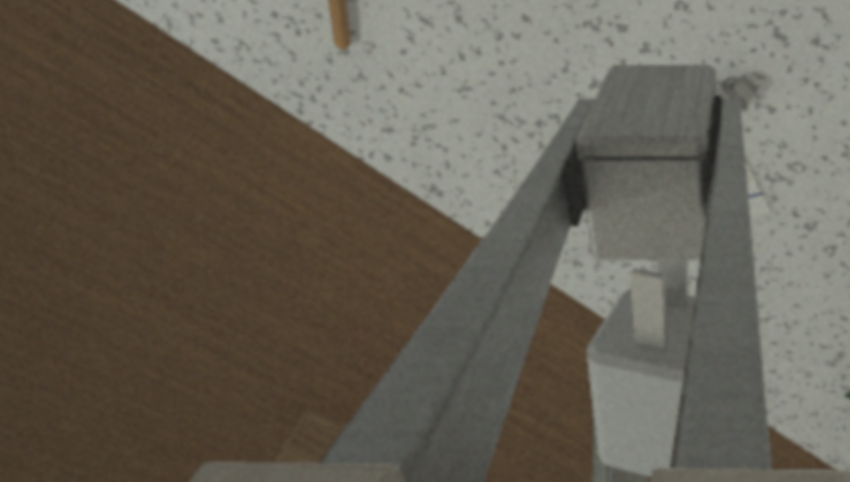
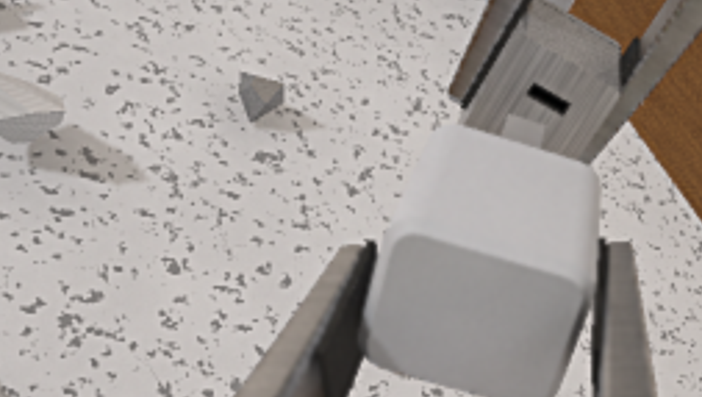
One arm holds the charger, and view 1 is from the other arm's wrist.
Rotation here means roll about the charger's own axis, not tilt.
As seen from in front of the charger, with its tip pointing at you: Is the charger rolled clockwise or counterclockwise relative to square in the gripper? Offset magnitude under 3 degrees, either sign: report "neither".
Counterclockwise

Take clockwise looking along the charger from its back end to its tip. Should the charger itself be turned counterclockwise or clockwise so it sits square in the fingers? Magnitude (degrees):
Counterclockwise, 20 degrees

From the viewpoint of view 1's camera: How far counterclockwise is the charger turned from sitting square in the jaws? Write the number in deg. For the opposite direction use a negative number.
20

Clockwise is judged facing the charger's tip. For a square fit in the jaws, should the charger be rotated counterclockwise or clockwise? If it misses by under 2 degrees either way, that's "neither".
Clockwise
